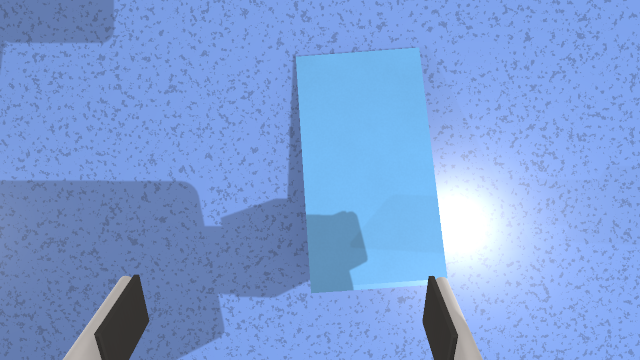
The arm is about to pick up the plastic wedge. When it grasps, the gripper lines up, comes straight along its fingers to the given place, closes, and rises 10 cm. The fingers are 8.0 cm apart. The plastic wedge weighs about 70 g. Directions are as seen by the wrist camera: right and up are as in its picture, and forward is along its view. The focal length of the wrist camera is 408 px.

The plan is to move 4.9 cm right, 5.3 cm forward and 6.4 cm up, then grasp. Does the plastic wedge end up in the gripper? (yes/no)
no

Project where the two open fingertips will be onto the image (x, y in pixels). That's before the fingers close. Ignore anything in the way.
[317, 108] and [509, 109]

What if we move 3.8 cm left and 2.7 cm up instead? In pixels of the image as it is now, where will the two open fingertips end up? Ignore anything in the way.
[10, 204] and [290, 205]
